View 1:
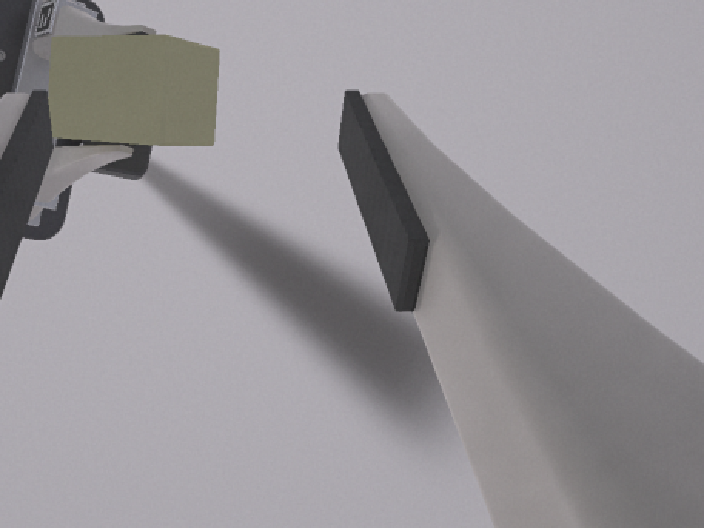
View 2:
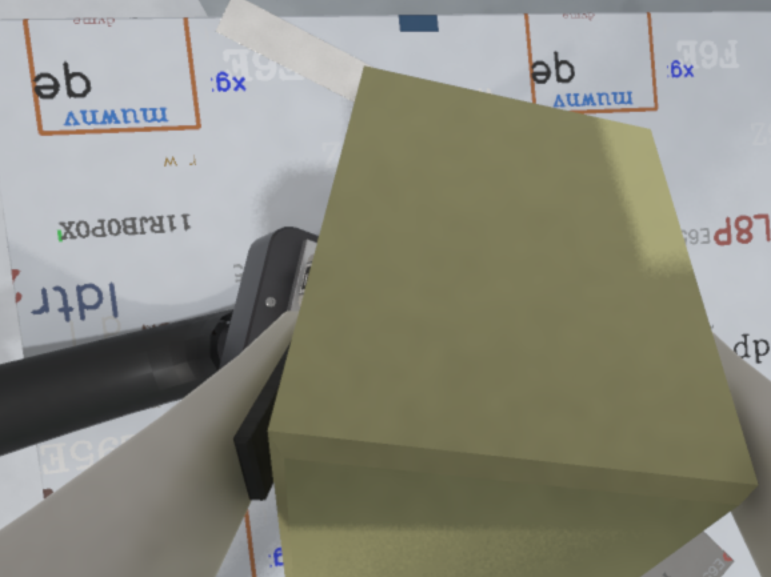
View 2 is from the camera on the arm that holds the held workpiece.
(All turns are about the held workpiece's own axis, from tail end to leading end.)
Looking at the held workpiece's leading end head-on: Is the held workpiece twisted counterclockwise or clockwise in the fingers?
Counterclockwise

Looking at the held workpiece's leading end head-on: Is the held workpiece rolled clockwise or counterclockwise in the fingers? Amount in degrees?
13° counterclockwise

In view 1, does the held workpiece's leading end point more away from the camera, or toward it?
Toward
